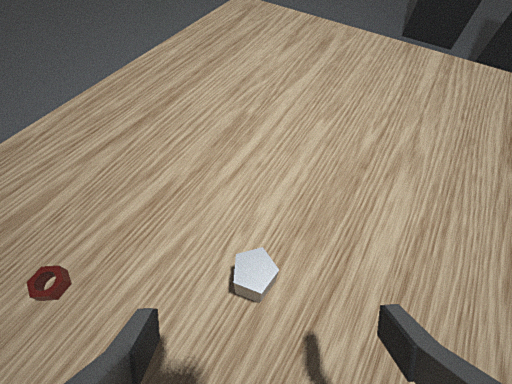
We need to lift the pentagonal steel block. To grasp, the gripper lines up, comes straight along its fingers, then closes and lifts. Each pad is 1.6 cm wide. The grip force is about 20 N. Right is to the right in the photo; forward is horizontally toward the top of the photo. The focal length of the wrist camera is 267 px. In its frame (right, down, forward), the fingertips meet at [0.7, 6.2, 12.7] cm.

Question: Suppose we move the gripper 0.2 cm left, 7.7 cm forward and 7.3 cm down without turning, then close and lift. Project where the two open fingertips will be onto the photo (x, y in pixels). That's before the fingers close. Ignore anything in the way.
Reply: [199, 237] and [319, 235]

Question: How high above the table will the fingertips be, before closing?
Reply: 3.3 cm

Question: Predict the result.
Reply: A finger catches its edge, and pushes it aside.

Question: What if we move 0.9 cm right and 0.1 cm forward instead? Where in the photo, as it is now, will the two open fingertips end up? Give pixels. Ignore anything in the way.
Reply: [179, 321] and [396, 317]

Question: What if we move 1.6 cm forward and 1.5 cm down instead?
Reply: [172, 295] and [359, 292]

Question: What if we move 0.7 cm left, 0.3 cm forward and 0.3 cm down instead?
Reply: [148, 318] and [360, 314]

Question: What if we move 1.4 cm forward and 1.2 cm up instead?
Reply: [157, 286] and [381, 283]
